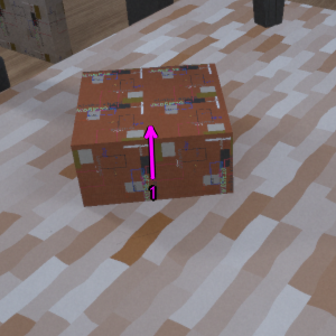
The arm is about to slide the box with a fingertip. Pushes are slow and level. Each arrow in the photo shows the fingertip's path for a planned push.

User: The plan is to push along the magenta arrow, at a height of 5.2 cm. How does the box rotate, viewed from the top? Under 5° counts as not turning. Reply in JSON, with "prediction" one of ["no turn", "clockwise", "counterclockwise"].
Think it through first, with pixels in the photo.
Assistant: The push goes from [152, 177] to [150, 127].
In the photo, it goes mostly up.
The center of mass is at [154, 129]. Projected to the push's height, it's at [152, 114].
The push's line passes through the center of mass.
Pushing up, through the center of mass, slides it with almost no turn.
Answer: {"prediction": "no turn"}
